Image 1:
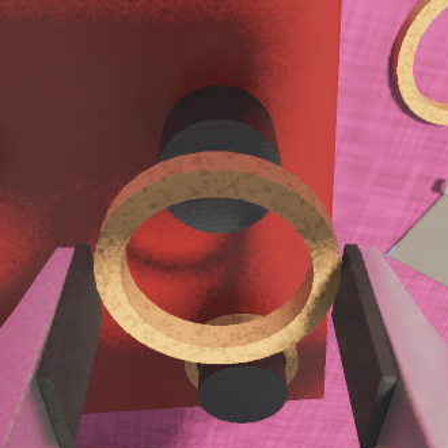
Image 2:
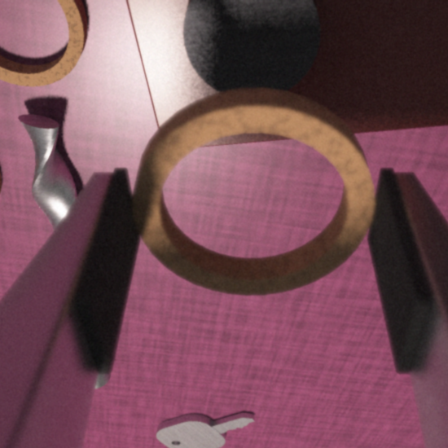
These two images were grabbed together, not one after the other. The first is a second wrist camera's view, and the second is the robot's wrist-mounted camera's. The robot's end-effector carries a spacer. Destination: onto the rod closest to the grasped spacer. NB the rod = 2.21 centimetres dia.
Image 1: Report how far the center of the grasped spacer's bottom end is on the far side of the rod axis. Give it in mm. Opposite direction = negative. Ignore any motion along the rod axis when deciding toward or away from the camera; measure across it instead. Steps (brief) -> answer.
Image 1: leading end at (217, 259), rod at (219, 180)
Image 2: leading end at (253, 193), rod at (251, 38)
Let g be the gap along the axis, d the offset away from image 1's camera, and s the offset to the right in image 1
s ≈ -0.2 mm
In image 1 it looks 9.6 mm out along the axis: 0.49 g + 0.87 d = 9.6
In image 2 it looks 18.6 mm out along the axis: 0.39 g - 0.92 d + 0.01 s = 18.6
Solving: g = 31.7 mm, d = -6.8 mm
Answer: -6.8
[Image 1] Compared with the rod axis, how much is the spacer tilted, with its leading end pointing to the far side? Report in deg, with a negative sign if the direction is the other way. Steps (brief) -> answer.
Leading end at (217, 259)
10 mm back along its center line: (215, 313)
If it were straight, that would be at (217, 312)
The difference has a component of 0.4 px to the far side
At about 6.56 px/mm, that's 0.4 / 6.56 = 0.1 mm
Its back end leans asin(0.1 / 10) = 1° that way, so its leading end points to the near side
Answer: -1
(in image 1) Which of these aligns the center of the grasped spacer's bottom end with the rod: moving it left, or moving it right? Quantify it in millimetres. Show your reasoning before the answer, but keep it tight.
Leading end at (217, 259), rod at (219, 180)
Gap along the axis ≈ 31.9 mm
Pushed straight on, it lands at (217, 144)
Its miss has a component of 1.4 px left
Scale that way ≈ 5.85 px/mm
Offset = 1.4 / 5.85 = 0.2 mm
Answer: 0.2 mm right
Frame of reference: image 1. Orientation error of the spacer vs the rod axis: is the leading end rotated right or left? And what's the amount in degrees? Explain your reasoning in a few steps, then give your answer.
Leading end at (217, 259)
10 mm back along its center line: (215, 313)
If it were straight, that would be at (217, 312)
The difference has a component of 2.1 px left
At about 8.85 px/mm, that's 2.1 / 8.85 = 0.2 mm
Its back end leans asin(0.2 / 10) = 1° that way, so its leading end points right
Answer: 1° right
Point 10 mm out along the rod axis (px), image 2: (251, 66)
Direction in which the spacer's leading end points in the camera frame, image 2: [-0.02, -0.68, 0.73]
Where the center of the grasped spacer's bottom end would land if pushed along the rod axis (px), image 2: (253, 77)
